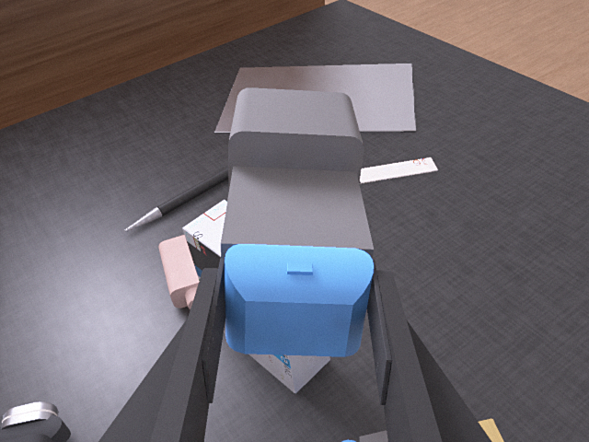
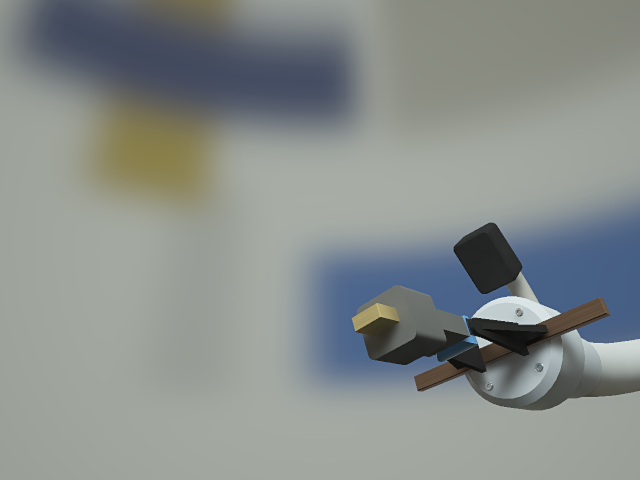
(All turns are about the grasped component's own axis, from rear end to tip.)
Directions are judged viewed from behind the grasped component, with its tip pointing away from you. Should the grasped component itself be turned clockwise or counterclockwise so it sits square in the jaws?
Counterclockwise
